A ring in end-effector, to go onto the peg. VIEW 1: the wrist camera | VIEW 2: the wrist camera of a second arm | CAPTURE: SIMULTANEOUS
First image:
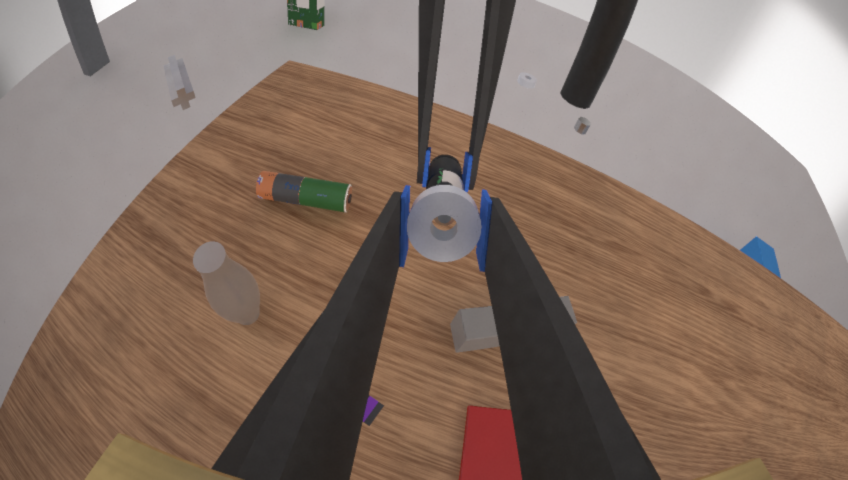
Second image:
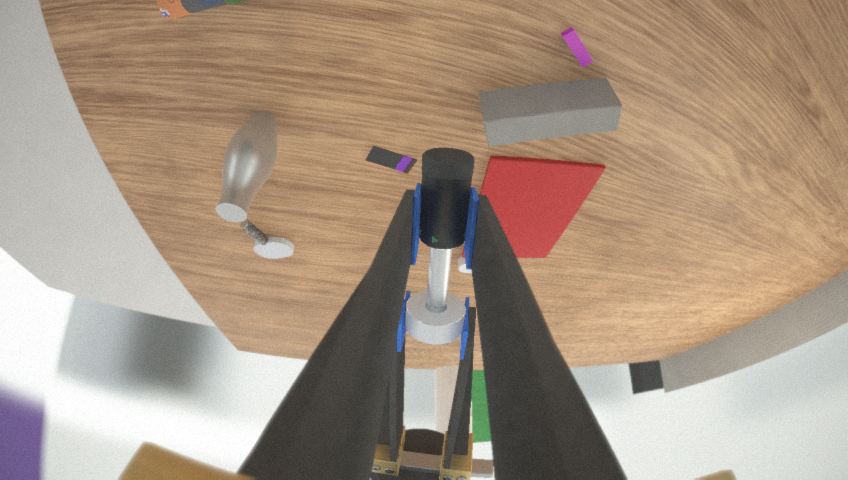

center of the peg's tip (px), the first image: [444, 217]
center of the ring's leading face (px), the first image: [444, 218]
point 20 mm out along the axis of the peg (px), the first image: [444, 244]
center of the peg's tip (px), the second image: [436, 304]
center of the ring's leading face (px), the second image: [436, 306]
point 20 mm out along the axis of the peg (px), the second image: [433, 339]
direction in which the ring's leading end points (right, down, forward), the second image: [0.07, -0.89, -0.45]
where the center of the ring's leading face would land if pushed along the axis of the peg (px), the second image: [436, 304]
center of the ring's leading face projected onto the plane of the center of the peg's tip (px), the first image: [444, 217]

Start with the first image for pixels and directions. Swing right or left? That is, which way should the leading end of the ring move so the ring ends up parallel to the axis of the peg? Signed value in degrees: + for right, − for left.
-1

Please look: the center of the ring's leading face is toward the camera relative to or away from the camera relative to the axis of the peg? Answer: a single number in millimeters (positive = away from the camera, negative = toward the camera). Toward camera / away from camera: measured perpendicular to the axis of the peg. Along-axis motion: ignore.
0

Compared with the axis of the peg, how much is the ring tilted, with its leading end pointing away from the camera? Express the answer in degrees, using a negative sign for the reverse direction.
+5

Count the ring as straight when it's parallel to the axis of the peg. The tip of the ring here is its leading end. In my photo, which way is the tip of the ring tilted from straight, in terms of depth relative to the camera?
Away from the camera

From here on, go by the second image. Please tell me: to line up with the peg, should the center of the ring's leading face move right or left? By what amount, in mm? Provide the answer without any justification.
0 mm
